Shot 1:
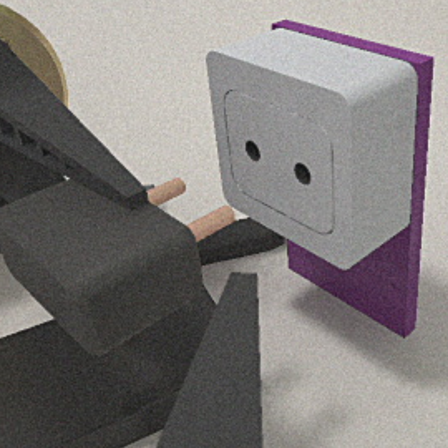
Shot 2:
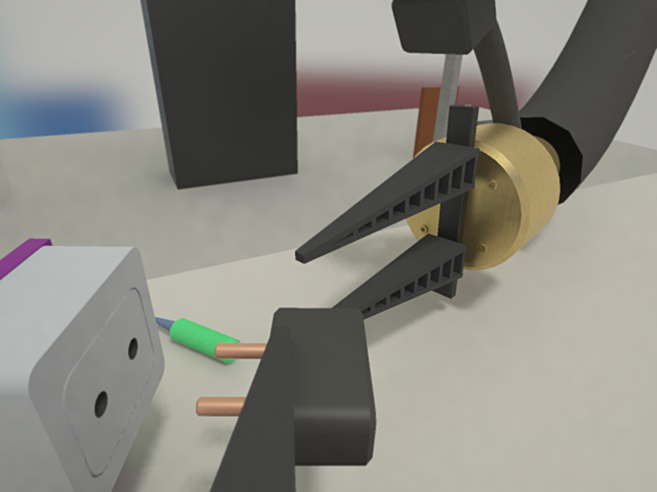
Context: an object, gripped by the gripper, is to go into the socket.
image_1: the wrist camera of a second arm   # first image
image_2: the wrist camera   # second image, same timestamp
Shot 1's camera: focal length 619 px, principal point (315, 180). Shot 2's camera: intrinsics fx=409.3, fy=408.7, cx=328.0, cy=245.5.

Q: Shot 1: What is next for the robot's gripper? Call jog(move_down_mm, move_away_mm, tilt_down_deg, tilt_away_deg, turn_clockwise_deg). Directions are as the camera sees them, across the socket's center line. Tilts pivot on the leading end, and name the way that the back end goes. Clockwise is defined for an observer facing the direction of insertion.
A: jog(0.1, -0.5, 0, 0, 0)
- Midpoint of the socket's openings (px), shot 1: (276, 161)
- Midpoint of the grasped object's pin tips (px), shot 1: (205, 198)
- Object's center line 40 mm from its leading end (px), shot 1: (44, 278)
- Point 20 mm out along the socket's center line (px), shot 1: (216, 192)
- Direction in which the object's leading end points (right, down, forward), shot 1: [0.70, -0.39, 0.60]
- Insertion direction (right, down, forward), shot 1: [0.69, -0.39, 0.61]
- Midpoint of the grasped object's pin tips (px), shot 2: (207, 376)
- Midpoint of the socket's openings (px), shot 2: (118, 374)
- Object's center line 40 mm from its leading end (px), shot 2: (360, 377)
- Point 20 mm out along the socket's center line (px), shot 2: (195, 374)
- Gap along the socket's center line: 23.1 mm
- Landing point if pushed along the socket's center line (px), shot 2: (117, 376)
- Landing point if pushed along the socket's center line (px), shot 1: (275, 162)
